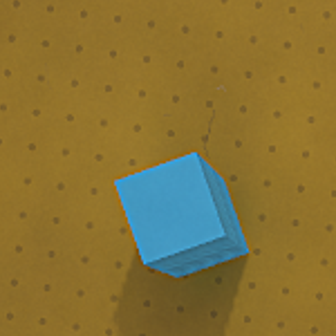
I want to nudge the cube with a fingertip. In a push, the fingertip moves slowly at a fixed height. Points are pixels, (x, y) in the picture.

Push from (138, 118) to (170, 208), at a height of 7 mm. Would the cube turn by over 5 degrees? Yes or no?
Yes
